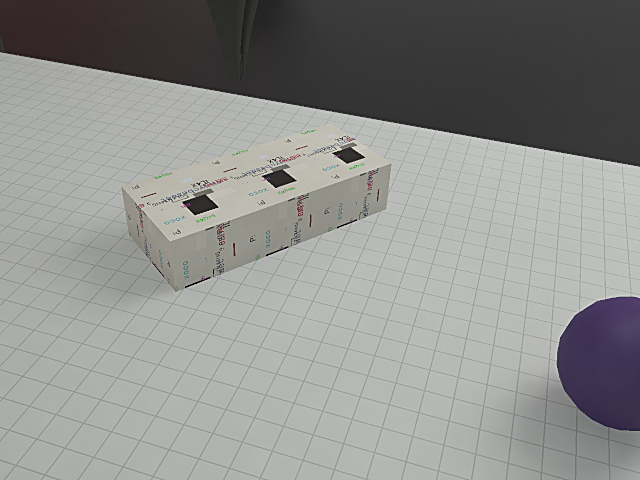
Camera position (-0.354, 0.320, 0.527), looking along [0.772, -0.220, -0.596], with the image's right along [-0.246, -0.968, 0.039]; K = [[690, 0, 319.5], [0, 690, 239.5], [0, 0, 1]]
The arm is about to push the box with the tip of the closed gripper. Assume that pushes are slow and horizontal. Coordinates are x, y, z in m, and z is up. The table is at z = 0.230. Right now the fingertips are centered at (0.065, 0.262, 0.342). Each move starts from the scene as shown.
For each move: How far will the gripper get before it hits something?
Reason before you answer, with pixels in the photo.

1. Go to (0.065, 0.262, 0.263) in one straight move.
Path of the gripper's tip: (236, 79) to (239, 183)
Height above the table: 0.112 m to 0.033 m
After 0.072 m, a finger hits the box at (245, 175).
Answer: About 0.072 m

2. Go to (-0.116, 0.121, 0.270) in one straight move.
Path of the gripper's tip: (236, 79) to (545, 318)
Height above the table: 0.112 m to 0.040 m
Nothing is in the way.
Answer: All the way
